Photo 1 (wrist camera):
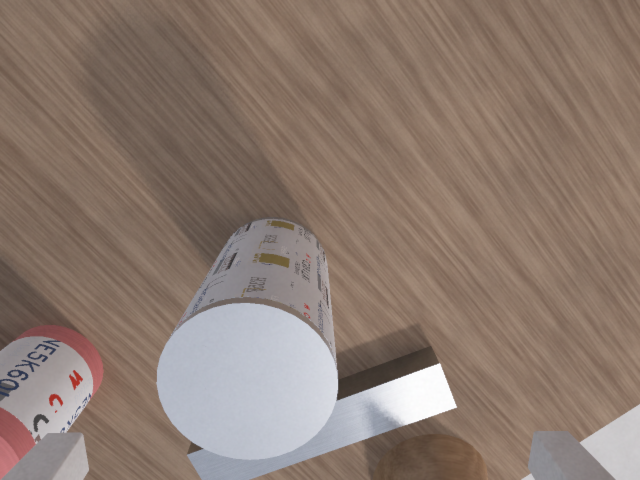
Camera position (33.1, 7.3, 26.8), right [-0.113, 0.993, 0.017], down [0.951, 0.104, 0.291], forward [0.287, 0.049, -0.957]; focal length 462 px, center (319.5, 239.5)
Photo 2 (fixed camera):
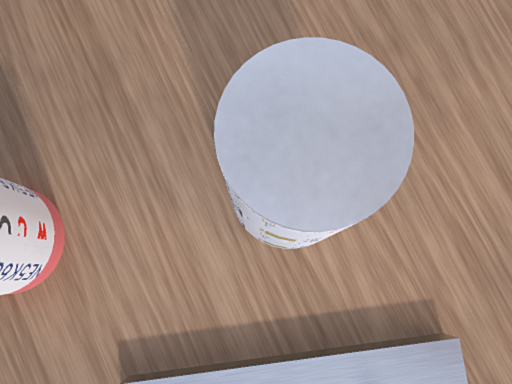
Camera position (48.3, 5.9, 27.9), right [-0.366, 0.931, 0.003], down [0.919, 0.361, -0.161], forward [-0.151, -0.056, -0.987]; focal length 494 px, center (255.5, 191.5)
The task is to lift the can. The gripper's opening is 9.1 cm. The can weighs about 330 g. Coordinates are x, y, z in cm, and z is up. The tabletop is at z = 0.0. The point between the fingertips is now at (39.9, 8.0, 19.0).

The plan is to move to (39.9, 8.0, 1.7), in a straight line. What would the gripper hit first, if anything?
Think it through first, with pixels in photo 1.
Path of the gripper's tip: (310, 451) to (311, 227)
Height above the table: 19.0 cm to 1.7 cm
After 10.0 cm, a finger hits the can at (180, 327).
Answer: The can
